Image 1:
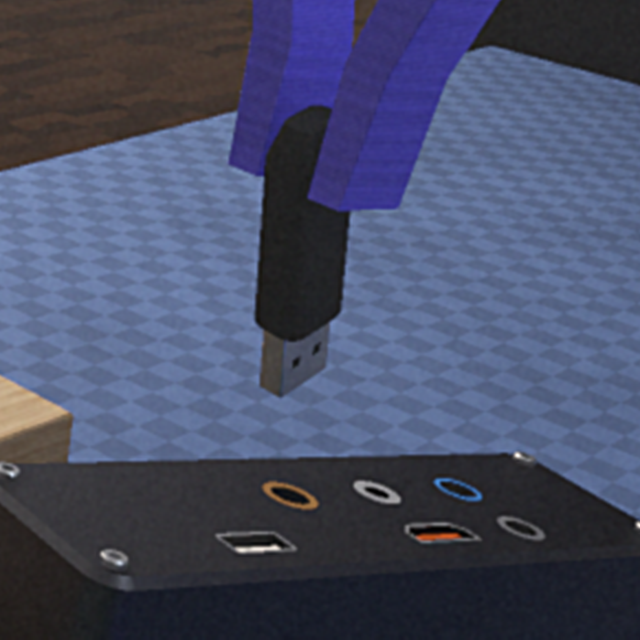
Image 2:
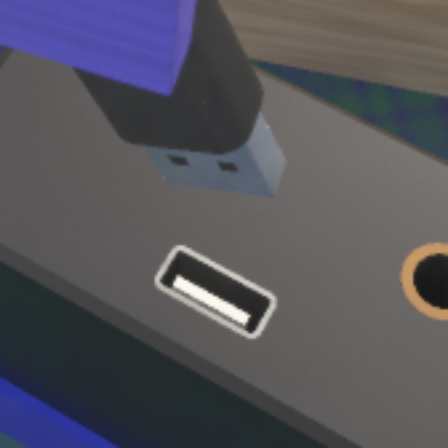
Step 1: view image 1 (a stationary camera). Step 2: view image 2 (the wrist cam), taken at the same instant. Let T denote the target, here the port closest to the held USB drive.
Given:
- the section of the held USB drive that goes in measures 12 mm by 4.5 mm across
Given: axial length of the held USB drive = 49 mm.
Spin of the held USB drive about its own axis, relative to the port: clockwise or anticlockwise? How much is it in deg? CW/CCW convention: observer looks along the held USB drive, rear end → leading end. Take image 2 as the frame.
11 degrees anticlockwise
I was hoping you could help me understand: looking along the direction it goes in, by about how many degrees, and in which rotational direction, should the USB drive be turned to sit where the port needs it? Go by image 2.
11° clockwise
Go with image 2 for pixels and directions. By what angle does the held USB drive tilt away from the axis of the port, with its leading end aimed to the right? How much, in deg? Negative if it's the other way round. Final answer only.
23
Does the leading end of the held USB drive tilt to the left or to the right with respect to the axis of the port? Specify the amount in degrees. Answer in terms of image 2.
23 degrees right
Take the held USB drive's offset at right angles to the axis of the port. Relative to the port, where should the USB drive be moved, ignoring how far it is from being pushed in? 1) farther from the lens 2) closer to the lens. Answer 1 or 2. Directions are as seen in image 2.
2
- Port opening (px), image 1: [256, 542]
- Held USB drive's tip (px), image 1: [292, 377]
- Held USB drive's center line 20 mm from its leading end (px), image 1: [300, 275]
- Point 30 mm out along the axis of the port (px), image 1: [303, 374]
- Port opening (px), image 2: [215, 291]
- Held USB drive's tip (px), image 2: [226, 172]
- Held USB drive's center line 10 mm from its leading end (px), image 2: [196, 122]
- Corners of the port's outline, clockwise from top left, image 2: [178, 249], [272, 300], [252, 335], [158, 282]
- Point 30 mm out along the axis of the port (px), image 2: [242, 179]
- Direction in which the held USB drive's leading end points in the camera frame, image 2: [0.40, 0.54, 0.74]
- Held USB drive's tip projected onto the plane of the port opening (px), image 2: [202, 281]
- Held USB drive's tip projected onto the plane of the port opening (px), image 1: [246, 542]
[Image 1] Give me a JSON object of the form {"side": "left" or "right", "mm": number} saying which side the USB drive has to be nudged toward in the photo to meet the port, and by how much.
{"side": "right", "mm": 1.5}
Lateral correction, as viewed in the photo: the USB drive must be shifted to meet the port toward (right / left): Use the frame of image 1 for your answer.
Right
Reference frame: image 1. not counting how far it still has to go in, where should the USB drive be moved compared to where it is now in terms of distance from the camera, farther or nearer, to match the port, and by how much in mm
farther, 1.3 mm
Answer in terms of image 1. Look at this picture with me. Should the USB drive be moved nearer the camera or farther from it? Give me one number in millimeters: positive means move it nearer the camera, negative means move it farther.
-1.3 mm
